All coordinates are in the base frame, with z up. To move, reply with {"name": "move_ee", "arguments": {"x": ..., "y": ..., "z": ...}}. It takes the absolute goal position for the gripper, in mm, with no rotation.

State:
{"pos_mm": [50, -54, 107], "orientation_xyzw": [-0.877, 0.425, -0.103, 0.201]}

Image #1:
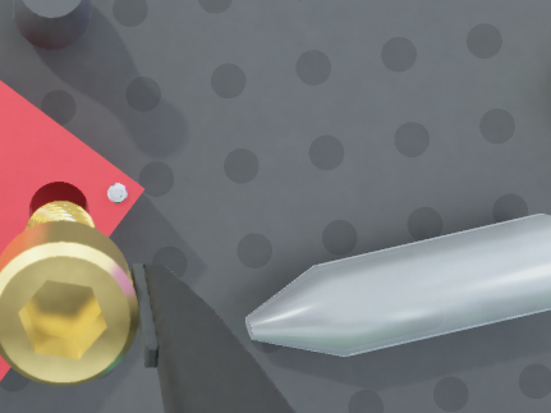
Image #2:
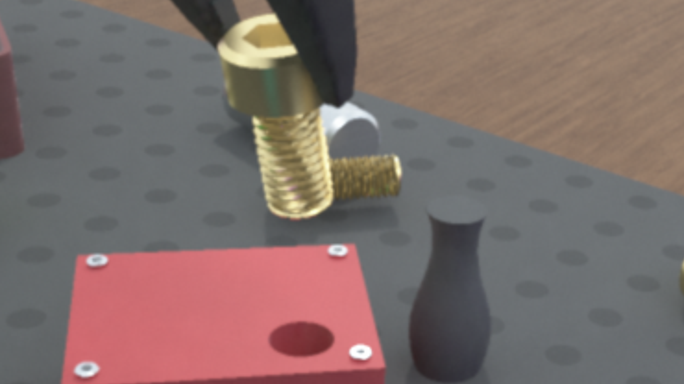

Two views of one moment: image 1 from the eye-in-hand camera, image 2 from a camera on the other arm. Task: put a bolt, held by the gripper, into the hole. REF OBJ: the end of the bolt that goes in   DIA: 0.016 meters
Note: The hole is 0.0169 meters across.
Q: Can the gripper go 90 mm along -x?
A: {"name": "move_ee", "arguments": {"x": -40, "y": -54, "z": 107}}
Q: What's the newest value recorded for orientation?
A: [-0.877, 0.425, -0.103, 0.201]
